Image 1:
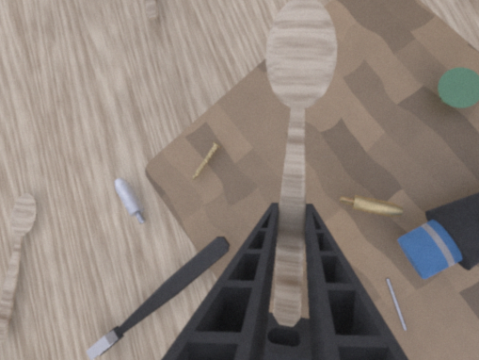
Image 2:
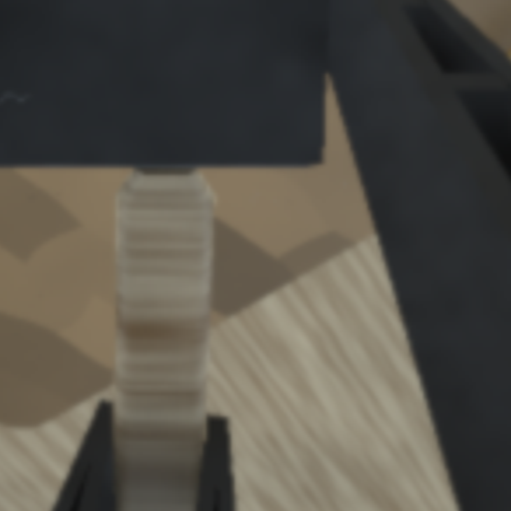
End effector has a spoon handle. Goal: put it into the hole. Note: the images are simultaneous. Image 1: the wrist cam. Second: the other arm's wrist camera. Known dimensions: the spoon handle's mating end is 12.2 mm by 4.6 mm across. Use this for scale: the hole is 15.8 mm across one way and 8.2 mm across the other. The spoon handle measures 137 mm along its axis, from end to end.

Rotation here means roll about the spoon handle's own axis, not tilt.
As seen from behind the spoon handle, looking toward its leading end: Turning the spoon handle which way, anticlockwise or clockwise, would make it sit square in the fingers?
Anticlockwise
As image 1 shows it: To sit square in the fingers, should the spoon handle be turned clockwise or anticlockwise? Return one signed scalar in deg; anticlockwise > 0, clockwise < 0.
+9
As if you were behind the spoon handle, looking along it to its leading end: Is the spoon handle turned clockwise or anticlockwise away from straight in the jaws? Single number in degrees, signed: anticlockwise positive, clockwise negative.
-9
